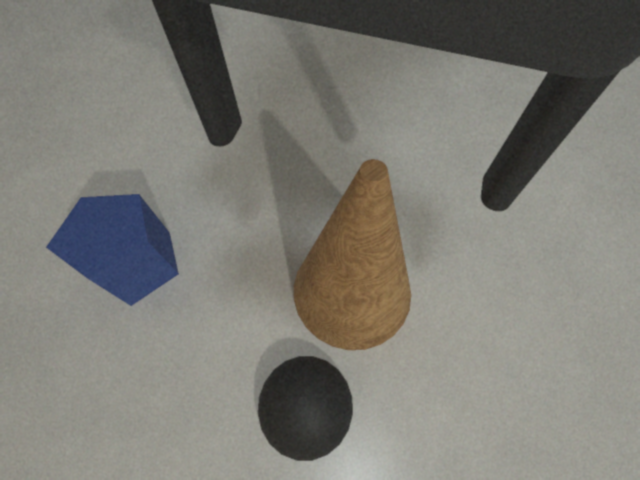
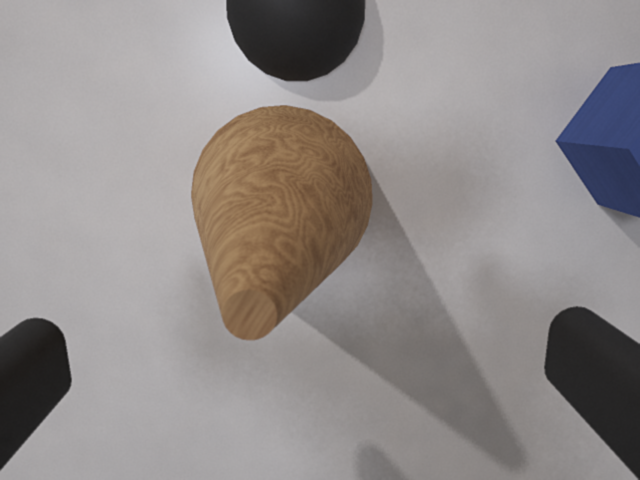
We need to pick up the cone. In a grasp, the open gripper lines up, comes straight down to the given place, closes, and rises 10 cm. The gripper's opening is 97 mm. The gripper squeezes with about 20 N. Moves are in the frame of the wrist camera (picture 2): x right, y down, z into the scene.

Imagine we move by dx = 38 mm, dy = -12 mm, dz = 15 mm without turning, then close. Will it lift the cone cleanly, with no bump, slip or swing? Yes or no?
No
